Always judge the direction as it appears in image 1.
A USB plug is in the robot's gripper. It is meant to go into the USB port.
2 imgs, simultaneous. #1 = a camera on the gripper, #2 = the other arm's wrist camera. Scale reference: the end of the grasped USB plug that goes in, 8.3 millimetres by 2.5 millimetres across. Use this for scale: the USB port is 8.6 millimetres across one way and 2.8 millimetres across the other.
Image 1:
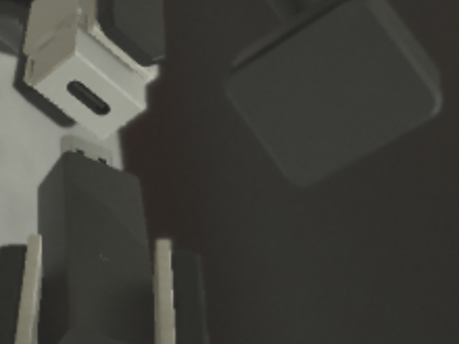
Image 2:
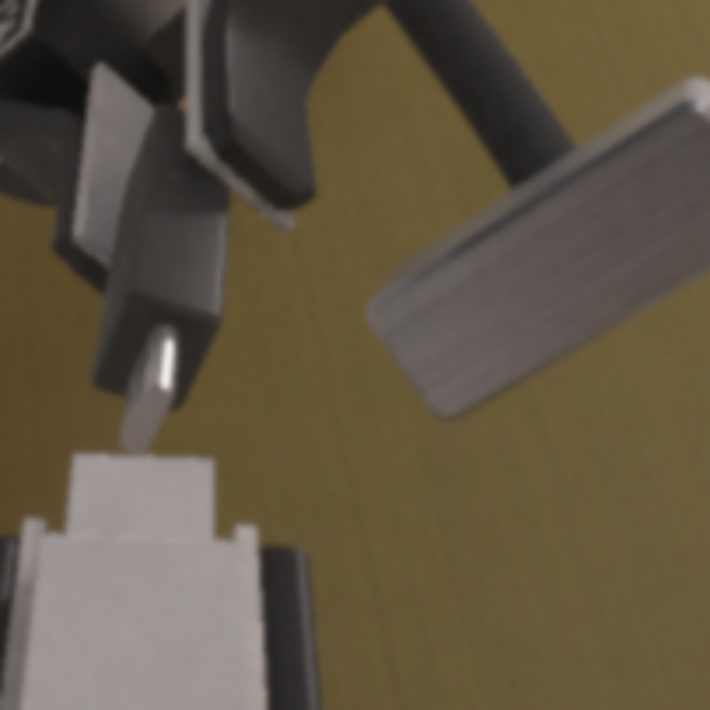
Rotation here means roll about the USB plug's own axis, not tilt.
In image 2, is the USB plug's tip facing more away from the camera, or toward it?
toward

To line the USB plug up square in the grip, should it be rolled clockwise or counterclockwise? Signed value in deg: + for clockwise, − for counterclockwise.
-29

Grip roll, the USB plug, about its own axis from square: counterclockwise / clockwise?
clockwise
